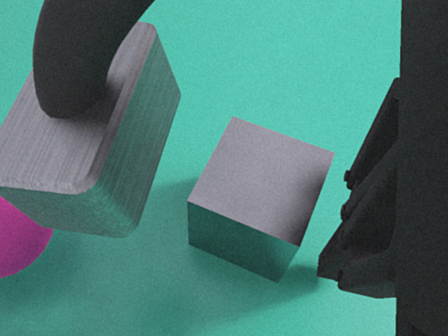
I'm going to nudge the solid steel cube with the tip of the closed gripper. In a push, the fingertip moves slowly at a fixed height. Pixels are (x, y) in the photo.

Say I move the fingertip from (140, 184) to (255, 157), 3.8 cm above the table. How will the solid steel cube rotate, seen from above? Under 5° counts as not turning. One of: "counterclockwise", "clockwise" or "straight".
clockwise
